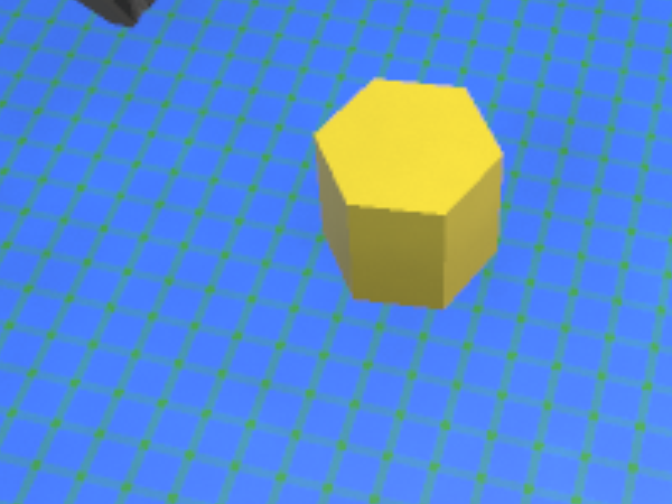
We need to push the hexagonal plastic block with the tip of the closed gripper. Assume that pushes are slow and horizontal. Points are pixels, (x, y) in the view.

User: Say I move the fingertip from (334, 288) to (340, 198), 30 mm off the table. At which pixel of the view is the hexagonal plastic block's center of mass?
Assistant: (408, 194)

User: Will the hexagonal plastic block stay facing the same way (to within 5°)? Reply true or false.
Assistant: false
